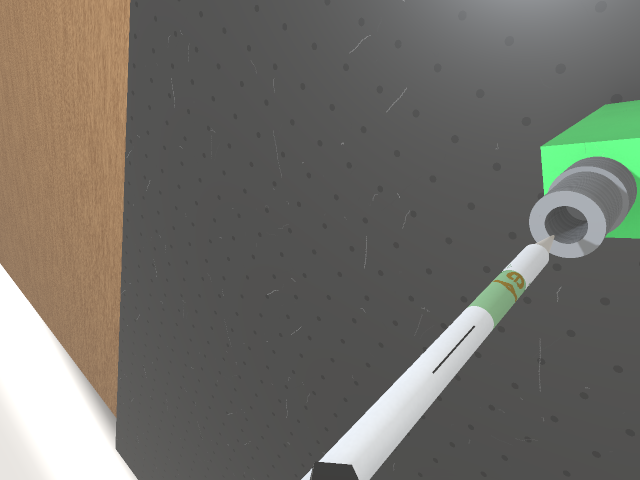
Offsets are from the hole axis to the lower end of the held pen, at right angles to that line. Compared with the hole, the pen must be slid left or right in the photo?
Right
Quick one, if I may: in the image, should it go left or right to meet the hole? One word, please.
right
